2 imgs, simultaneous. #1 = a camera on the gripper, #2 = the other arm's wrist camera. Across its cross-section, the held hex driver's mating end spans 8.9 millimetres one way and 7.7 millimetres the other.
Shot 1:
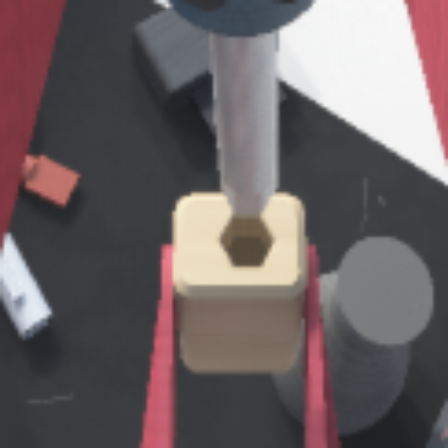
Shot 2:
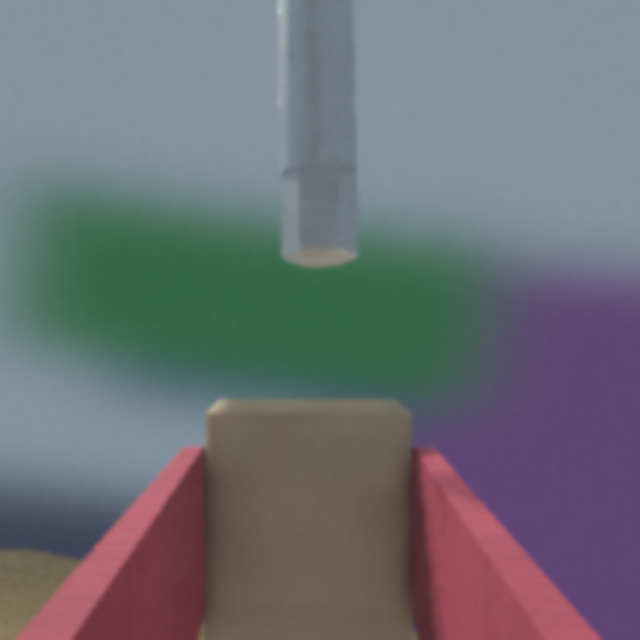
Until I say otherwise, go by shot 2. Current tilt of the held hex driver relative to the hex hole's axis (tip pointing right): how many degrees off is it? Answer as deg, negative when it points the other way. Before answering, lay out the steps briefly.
Tip at x=320, y=260
20 mm back along its center line: x=317, y=90
If it were straight, that would be at x=320, y=90
The difference has a component of 3.2 px left
At about 8.56 px/mm, that's 3.2 / 8.56 = 0.4 mm
Its back end leans asin(0.4 / 20) = 1° that way, so its tip points right
Final answer: 1
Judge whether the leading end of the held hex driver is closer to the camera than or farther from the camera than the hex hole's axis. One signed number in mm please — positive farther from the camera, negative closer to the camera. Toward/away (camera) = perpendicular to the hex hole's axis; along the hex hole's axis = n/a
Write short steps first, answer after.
Shot 2: tip at x=320, y=260, hex hole at x=319, y=403
Shot 1: tip at x=248, y=189, hex hole at x=247, y=240
Let g be the gap along the axis, d the offset away from shot 2's camera, and s the offset to the right in shot 2
s ≈ 0.1 mm
In shot 2 it looks 16.7 mm out along the axis: 1.0 g - 0.07 d = 16.7
In shot 1 it looks 7.3 mm out along the axis: 0.31 g + 0.95 d + 0.02 s = 7.3
Solving: g = 16.9 mm, d = 2.2 mm
Final answer: 2.2
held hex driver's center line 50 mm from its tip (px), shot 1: x=244, y=44
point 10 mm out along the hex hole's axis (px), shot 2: x=319, y=315
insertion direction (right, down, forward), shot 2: [0.00, 1.00, -0.05]
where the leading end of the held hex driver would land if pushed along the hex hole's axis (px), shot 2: x=320, y=405
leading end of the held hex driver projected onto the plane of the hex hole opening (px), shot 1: x=247, y=226
